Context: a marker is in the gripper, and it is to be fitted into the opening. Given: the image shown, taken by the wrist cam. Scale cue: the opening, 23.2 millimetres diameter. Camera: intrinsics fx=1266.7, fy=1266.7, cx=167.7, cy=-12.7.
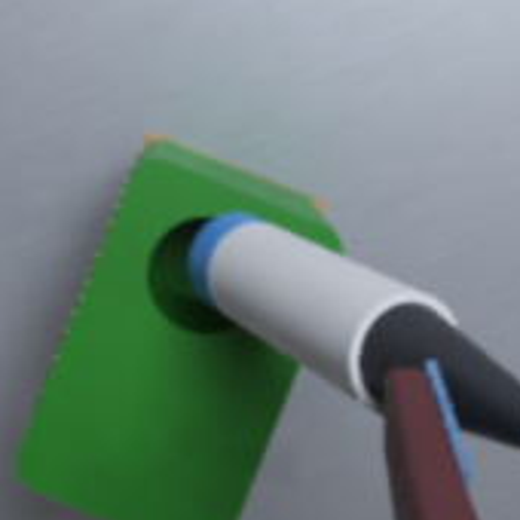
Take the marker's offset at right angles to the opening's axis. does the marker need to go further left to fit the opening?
yes

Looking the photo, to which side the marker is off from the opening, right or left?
Right

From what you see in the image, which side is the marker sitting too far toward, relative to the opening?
The right

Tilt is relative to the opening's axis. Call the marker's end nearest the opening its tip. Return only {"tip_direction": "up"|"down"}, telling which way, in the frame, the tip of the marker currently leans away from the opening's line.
{"tip_direction": "up"}

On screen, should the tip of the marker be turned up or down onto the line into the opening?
down

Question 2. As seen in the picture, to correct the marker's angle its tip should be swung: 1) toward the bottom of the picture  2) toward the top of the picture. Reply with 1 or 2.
1

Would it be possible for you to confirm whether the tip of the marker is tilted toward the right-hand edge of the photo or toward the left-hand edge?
It is tilted toward the left-hand edge.

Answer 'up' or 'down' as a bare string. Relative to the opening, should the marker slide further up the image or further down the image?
down

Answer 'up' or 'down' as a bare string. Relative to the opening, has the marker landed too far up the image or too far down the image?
up
